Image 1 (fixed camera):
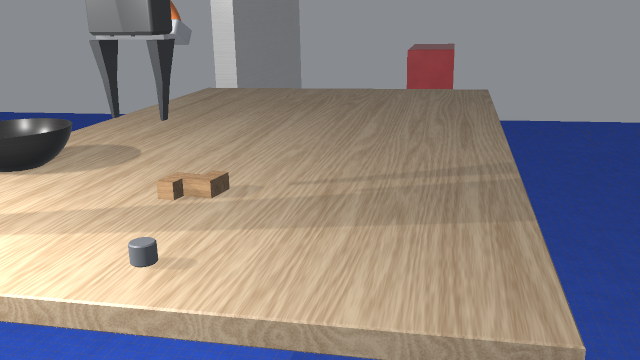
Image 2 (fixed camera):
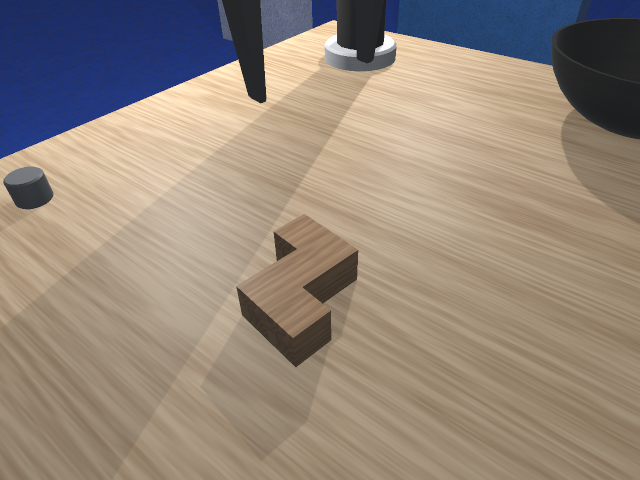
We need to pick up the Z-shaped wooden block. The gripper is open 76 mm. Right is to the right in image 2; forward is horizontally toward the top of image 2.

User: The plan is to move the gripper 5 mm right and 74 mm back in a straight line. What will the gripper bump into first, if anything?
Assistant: Nothing
